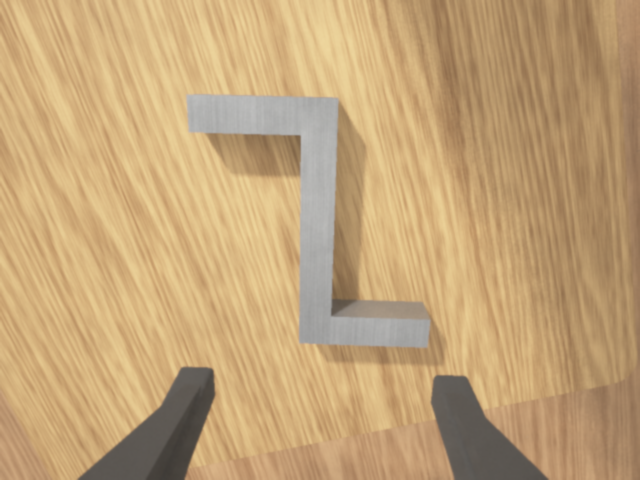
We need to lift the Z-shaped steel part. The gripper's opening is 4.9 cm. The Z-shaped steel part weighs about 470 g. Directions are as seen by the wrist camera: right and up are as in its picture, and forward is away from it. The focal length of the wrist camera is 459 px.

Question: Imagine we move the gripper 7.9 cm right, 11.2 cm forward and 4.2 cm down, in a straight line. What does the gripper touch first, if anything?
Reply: Nothing
